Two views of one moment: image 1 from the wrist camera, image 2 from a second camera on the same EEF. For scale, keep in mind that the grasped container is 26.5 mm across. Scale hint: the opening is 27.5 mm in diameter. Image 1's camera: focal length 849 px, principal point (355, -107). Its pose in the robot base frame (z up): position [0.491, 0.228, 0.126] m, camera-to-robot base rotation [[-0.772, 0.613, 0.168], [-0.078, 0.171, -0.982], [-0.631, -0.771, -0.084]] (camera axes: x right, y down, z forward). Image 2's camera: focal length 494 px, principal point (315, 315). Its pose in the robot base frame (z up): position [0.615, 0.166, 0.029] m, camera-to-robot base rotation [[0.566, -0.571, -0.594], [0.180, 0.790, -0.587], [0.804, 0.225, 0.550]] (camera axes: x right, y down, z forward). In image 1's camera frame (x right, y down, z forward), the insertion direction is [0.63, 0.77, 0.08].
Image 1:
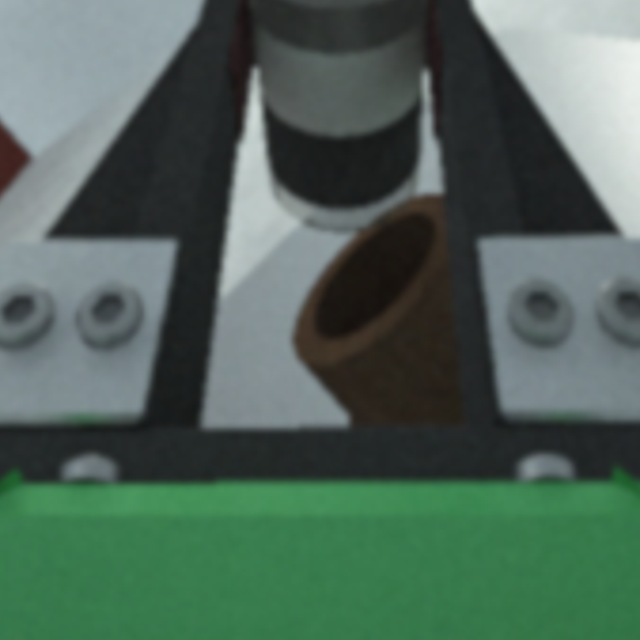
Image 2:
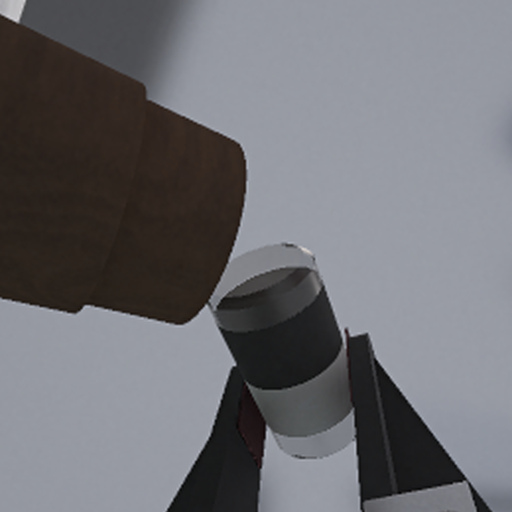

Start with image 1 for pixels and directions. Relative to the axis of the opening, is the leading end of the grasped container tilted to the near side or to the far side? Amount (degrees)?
Far side, 40°
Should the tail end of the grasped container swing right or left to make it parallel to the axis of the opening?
Left
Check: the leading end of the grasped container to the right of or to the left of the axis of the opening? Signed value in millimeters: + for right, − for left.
+7.1
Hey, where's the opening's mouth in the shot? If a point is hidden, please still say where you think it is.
(373, 272)
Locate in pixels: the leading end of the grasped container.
(344, 173)
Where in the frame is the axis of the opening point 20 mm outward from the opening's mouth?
(301, 187)
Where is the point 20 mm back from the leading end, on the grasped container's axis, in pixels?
(342, 91)
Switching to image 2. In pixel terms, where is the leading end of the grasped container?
(255, 268)
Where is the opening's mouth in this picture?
(199, 232)
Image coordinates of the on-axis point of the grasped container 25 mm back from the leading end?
(291, 353)
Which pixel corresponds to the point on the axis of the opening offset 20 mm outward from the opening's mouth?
(285, 261)
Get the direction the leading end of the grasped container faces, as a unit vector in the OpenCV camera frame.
[-0.30, -0.80, -0.51]
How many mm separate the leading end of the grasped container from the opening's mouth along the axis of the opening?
16.7 mm
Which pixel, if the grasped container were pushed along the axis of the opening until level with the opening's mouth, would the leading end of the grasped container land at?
(185, 246)
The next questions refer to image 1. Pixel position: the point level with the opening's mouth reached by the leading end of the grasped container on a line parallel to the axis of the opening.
(404, 243)
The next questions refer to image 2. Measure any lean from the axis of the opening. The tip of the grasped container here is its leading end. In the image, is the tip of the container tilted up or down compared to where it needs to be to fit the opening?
up
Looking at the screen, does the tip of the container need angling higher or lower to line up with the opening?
Lower
